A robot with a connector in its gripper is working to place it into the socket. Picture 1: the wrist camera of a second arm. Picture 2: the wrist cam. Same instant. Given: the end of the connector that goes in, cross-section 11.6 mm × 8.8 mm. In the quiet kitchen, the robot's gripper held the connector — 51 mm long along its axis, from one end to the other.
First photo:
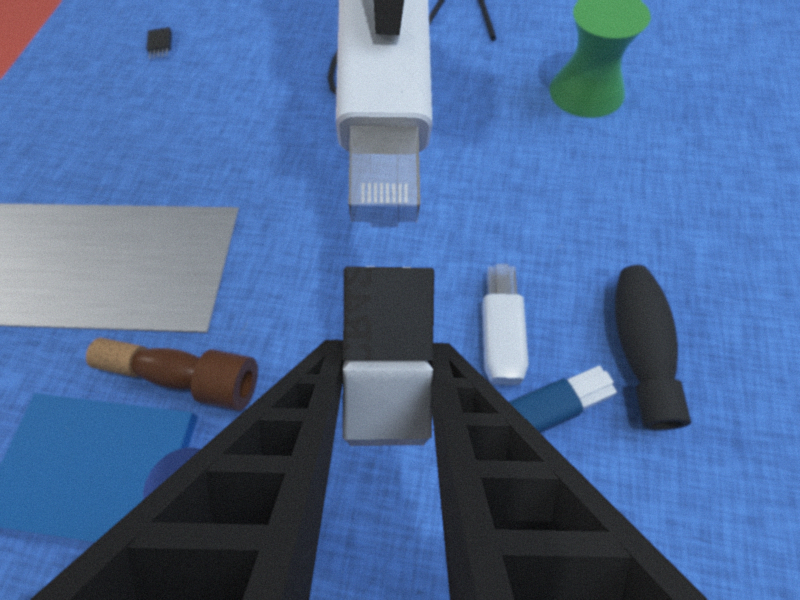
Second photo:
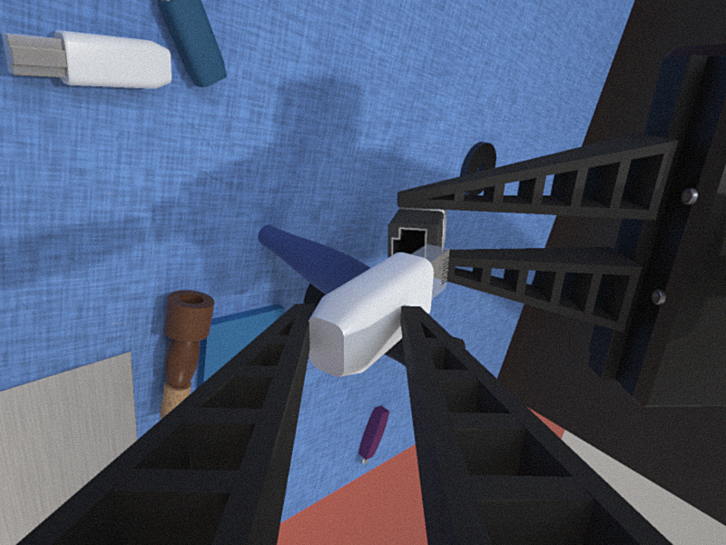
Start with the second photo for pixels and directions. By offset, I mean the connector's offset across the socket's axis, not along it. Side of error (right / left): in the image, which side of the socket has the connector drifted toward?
Right
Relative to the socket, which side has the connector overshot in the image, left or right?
Right
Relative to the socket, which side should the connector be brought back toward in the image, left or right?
Left
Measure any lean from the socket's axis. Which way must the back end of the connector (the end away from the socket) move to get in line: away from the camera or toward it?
Toward it
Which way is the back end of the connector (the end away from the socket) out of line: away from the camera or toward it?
Away from the camera
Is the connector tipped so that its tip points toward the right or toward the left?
Its tip points toward the right.
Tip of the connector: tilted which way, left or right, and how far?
19° to the right
